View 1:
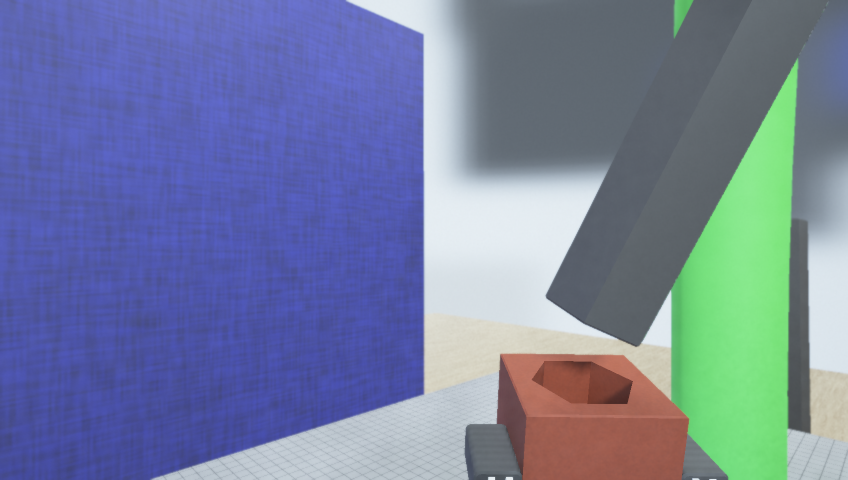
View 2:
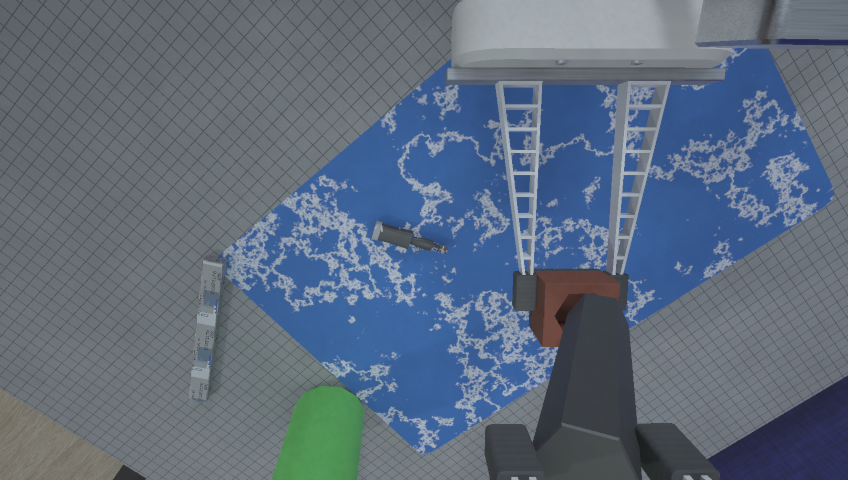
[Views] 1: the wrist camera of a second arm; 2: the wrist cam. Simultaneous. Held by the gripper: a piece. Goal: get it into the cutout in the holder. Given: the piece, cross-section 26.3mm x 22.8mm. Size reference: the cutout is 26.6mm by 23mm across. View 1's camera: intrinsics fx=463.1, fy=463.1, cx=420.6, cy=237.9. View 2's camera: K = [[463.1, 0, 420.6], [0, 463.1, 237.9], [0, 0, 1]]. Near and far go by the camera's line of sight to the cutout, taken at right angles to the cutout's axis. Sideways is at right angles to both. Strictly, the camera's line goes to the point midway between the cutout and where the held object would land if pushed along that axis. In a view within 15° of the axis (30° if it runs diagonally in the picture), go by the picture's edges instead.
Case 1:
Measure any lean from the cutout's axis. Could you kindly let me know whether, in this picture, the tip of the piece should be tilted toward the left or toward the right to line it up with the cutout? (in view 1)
The tip should be tilted toward the right.
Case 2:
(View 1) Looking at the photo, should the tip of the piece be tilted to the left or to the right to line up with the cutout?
To the right.
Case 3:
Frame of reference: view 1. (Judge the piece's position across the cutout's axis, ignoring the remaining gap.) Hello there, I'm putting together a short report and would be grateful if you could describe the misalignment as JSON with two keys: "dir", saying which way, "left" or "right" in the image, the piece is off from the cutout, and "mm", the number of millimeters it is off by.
{"dir": "right", "mm": 1.4}
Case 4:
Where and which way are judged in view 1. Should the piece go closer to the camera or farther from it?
Farther
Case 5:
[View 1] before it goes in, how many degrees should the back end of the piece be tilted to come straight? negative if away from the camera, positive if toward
+9°
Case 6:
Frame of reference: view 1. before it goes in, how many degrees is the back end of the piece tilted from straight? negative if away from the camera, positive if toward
-9°
